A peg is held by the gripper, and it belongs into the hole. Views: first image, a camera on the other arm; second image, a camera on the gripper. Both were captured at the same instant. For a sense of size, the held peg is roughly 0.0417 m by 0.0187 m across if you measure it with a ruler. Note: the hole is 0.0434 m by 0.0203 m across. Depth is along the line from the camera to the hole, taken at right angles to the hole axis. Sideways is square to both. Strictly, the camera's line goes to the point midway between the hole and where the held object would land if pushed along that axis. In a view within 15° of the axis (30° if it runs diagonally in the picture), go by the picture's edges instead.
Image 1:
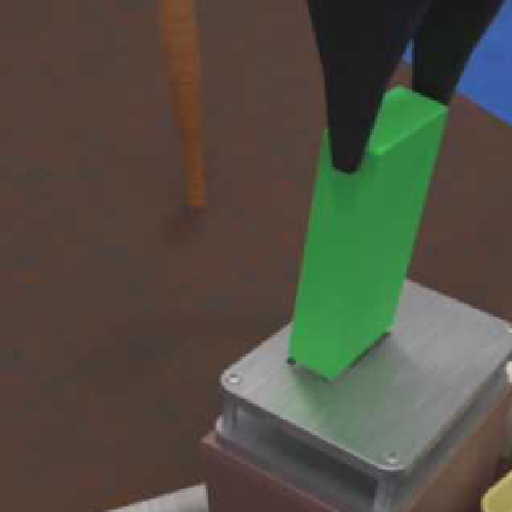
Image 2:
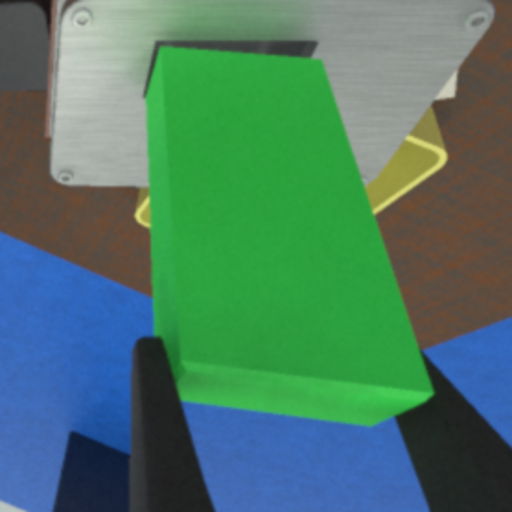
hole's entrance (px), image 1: (339, 347)
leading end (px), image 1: (341, 341)
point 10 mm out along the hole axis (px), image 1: (344, 324)
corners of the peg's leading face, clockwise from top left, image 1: (291, 357), (351, 307), (387, 326), (329, 379)
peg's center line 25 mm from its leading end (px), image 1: (352, 286)
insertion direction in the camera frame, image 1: [-0.14, 0.79, 0.59]
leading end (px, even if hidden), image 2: (227, 76)
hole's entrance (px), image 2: (225, 71)
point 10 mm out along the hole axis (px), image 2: (234, 94)
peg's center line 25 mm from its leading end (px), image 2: (239, 142)
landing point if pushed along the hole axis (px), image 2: (226, 71)
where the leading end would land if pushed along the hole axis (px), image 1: (340, 347)
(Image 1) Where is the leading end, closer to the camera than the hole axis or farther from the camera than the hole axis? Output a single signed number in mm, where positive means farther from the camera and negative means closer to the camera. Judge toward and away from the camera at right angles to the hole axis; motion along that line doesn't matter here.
0.0
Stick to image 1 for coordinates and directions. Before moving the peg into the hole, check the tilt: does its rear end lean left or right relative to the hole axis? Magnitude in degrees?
1.3° right
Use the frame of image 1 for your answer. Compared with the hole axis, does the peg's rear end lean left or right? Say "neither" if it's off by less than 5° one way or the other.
neither
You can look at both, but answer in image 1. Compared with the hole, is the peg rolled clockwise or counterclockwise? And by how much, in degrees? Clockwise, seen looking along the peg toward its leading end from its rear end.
1.5° clockwise
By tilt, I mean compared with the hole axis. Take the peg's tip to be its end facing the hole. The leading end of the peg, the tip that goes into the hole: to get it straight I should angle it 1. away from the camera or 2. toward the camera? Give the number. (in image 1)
2
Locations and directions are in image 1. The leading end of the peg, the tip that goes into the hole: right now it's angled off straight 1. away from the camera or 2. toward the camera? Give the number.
1
